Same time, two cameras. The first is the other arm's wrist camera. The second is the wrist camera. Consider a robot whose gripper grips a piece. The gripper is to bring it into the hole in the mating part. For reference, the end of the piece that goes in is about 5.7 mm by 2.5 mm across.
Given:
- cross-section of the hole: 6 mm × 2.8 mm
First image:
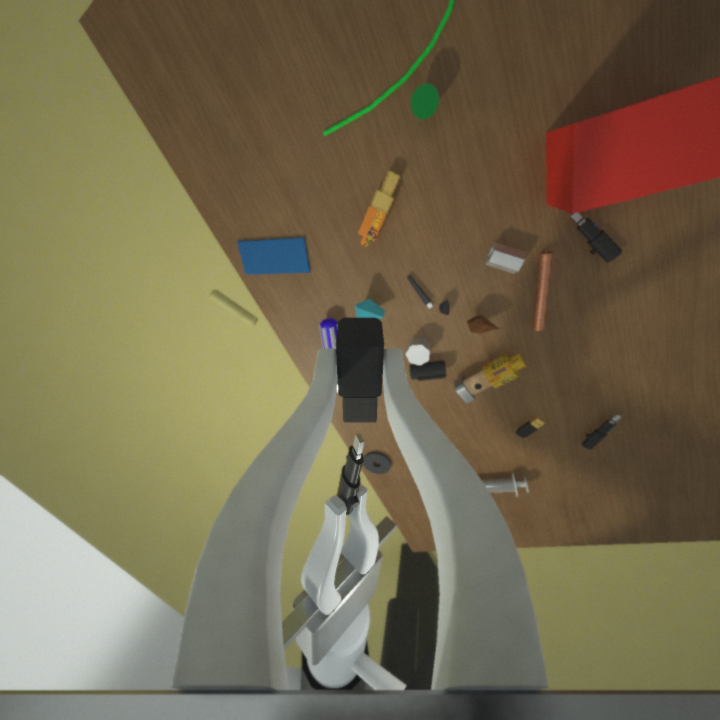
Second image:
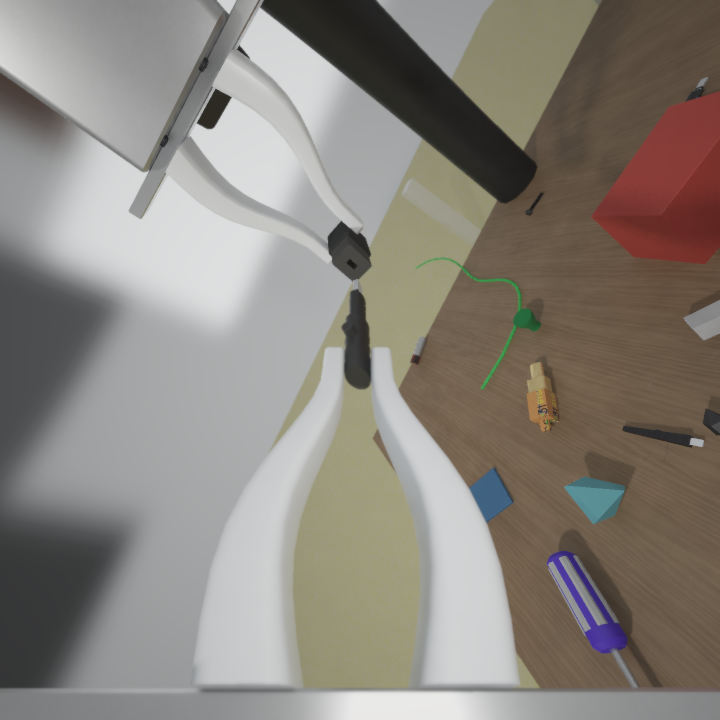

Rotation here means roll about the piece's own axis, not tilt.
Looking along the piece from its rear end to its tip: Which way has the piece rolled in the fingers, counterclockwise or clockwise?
counterclockwise
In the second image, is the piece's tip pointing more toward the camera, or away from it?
away
